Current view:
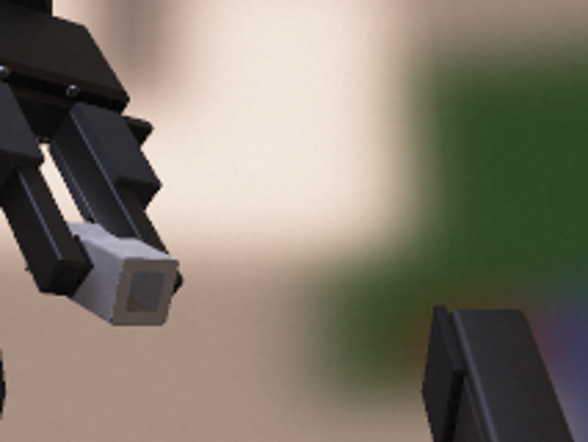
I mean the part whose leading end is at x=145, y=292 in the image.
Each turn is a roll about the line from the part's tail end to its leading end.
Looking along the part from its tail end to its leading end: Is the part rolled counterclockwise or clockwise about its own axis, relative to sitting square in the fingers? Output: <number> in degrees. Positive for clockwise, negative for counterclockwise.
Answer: 6
